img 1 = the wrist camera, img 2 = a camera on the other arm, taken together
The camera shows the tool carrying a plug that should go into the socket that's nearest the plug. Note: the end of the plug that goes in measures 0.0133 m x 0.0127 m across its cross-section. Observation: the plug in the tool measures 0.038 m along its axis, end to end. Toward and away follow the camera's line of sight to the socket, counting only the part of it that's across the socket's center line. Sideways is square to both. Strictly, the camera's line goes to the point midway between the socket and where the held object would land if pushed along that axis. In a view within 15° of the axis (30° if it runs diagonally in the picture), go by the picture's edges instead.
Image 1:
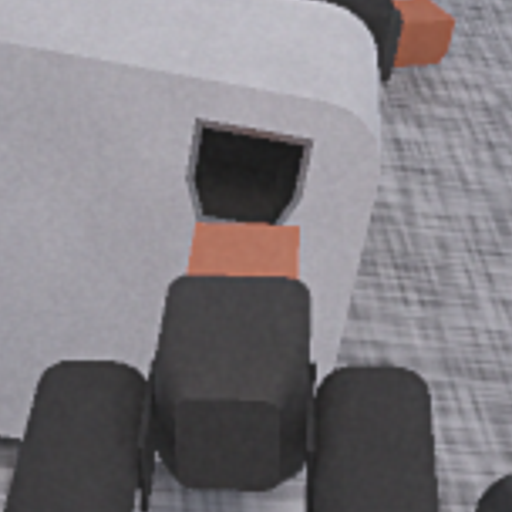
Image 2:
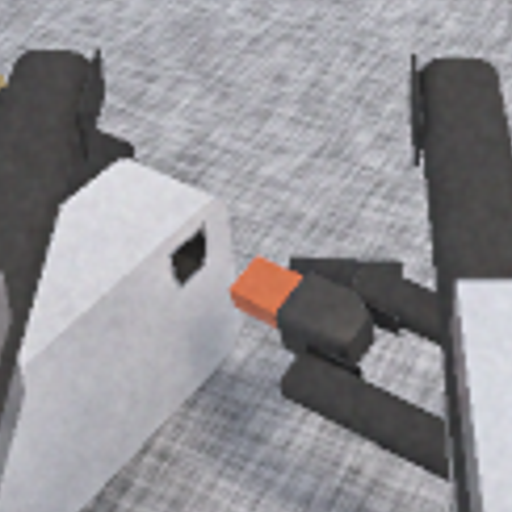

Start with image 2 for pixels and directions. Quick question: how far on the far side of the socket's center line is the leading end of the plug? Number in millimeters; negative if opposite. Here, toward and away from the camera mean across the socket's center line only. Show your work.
Image 2: tip at [246, 285], socket at [189, 257]
Image 1: tip at [248, 266], socket at [245, 179]
Let g be the gap along the axis, d the offset away from image 2's camera, and s the offset downward in image 2
s ≈ 0.2 mm
In image 2 it looks 17.3 mm out along the axis: 0.86 g + 0.52 d = 17.3
In image 1 it looks 1.5 mm across the axis (right is positive): 0.54 d - 0.84 s = 1.5
Solving: g = 18.2 mm, d = 3.1 mm
Answer: 3.1
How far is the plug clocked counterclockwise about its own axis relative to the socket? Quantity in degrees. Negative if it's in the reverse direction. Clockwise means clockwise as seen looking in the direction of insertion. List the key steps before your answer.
Across its tip, its midline runs from [232, 302] to [260, 268]
Matched to the socket, that would run from [231, 300] to [261, 271]
So it's rolled about 10° counterclockwise
Answer: 10
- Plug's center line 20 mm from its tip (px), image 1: [238, 354]
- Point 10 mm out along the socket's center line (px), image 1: [241, 215]
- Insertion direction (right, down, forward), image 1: [0.02, -0.58, 0.81]
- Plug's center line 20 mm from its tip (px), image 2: [306, 314]
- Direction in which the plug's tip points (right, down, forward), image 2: [-0.82, -0.31, 0.48]
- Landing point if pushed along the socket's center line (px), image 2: [194, 260]
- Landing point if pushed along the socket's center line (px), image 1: [254, 198]
